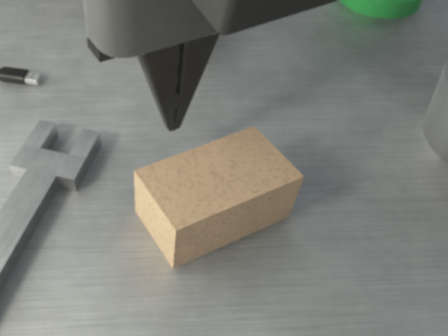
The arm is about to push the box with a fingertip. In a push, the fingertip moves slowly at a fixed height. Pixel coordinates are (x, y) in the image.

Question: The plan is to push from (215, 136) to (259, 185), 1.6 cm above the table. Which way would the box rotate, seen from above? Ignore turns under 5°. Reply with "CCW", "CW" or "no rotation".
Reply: CW
